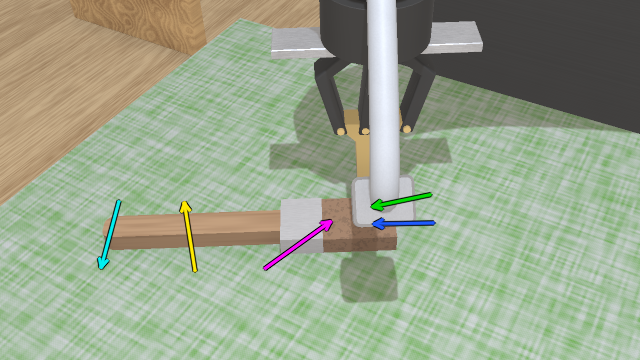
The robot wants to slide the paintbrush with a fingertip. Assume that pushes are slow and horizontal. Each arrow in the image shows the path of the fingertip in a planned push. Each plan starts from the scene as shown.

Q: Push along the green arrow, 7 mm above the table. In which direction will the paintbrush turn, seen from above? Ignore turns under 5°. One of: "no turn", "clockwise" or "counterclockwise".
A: no turn

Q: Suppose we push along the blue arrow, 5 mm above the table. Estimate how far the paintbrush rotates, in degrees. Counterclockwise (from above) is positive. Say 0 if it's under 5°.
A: 0
